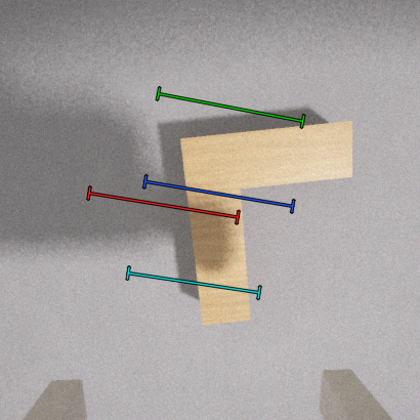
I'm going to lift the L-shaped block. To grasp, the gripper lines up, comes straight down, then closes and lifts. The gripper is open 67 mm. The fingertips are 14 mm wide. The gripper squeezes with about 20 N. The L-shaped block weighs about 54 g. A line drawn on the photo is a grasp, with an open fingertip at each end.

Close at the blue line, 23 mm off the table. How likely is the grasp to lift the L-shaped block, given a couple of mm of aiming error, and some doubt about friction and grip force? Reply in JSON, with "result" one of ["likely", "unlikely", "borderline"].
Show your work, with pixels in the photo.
Open fingertips: (145, 181) and (292, 206)
Way in: clear.
The fingers overlap it by 6 mm from their tips.
Width at the pads: 32 mm
Once gripped, the pads press on it about 15° from head-on.
Weight: about 54 g
Center of mass: (241, 202), 14 mm horizontally from the middle of where it's gripped
The pads can hold that.
Answer: {"result": "likely"}
